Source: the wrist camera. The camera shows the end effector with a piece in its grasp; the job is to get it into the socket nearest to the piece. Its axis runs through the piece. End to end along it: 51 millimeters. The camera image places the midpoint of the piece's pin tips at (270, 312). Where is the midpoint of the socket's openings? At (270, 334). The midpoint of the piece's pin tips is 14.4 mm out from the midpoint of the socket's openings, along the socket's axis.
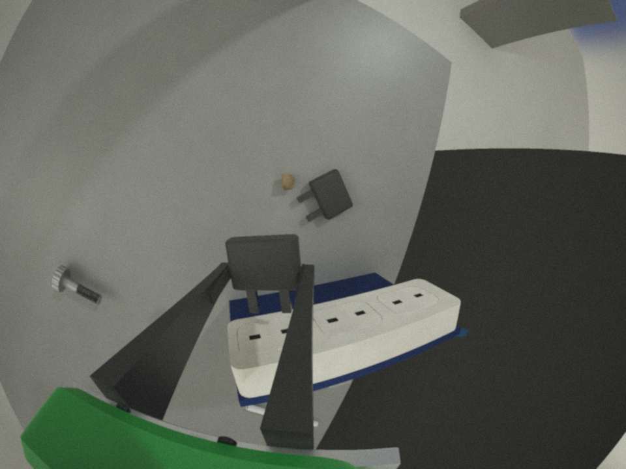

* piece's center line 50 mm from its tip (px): (261, 239)
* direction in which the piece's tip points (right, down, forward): [0.07, 0.97, 0.25]
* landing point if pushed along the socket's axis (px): (273, 329)

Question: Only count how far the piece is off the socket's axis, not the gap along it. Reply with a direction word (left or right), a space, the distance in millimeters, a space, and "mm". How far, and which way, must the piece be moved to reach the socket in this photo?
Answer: left 2.4 mm

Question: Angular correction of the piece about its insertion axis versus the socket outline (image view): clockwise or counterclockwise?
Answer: counterclockwise

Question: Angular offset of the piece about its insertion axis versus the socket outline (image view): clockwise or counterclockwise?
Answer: clockwise

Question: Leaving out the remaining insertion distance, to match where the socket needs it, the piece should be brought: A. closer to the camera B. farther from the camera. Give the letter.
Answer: A
